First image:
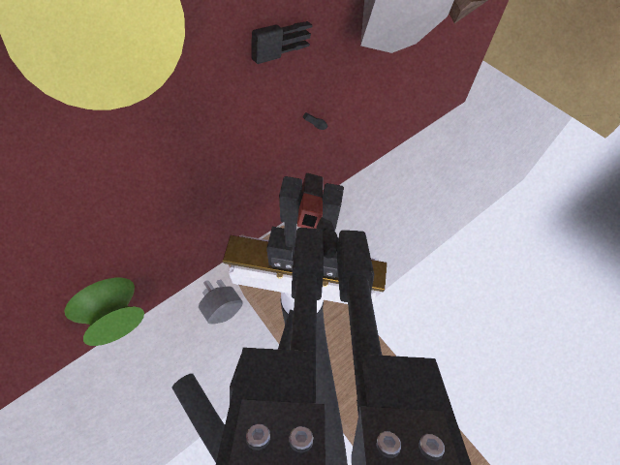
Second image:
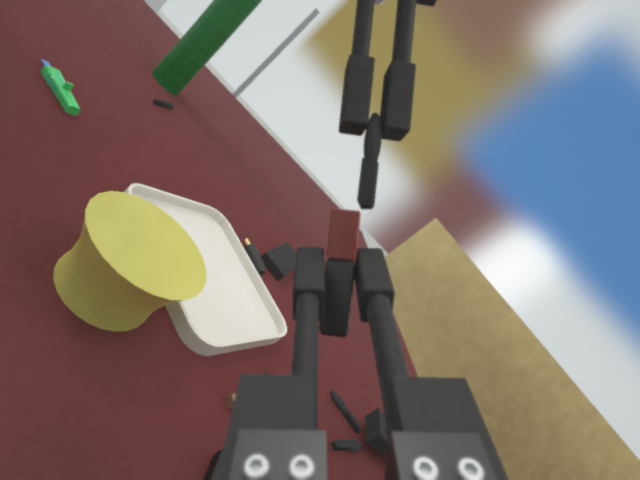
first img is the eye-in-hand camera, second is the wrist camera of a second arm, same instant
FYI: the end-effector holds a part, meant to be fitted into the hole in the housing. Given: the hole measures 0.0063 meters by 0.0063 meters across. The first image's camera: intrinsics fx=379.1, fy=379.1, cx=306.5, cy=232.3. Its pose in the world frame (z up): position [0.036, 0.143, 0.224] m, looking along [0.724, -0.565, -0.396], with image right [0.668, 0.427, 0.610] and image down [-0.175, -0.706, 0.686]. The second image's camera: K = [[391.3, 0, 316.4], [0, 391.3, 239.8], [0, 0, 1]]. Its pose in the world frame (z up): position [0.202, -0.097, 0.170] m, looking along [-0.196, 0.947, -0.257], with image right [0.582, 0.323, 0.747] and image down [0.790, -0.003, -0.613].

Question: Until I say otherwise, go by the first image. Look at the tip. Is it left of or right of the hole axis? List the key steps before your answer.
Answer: Tip at [323, 223], hole at [309, 220]
Gap along the axis ≈ 2.3 mm
Pushed straight in, it lands at [323, 221]
Its miss has a component of 14.2 px right
Scale that way ≈ 2.05 px/mm
Offset = 14.2 / 2.05 = 6.9 mm
Answer: right

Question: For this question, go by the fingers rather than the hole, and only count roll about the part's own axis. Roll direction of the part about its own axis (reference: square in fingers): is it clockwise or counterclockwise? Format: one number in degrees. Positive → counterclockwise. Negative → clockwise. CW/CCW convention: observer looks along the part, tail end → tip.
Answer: -23

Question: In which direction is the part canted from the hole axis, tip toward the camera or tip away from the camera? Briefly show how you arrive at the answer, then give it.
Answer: If it were straight, the part would be seen about 31° from end-on
It's seen about 17° from end-on
Its tail end leans 31 - 17 = 14° toward the camera, so its tip points away from the camera
Answer: away
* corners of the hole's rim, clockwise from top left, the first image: [304, 213], [317, 217], [313, 227], [301, 224]
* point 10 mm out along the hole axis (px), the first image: [308, 231]
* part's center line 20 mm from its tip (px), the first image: [327, 236]
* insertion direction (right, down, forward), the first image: [0.04, -0.54, 0.84]
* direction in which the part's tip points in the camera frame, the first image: [-0.03, -0.30, 0.95]
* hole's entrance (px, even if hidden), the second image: [346, 211]
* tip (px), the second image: [365, 207]
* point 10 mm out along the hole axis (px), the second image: [349, 184]
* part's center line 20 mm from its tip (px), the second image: [370, 159]
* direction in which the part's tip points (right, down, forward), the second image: [-0.14, 0.94, -0.31]
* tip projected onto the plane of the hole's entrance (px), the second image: [364, 213]

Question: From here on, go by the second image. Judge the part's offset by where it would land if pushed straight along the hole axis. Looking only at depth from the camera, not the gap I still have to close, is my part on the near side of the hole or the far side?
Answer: It's on the far side.

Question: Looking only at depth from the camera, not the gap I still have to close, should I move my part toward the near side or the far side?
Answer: Toward the near side.
